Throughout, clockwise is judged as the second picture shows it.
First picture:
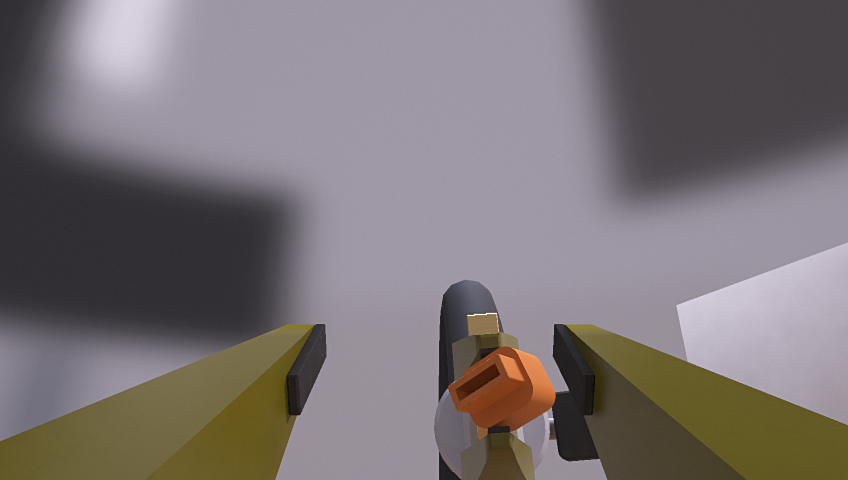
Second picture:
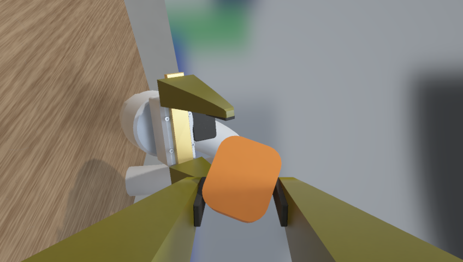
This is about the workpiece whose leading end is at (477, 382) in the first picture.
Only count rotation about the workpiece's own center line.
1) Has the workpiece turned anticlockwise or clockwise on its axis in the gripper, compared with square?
clockwise
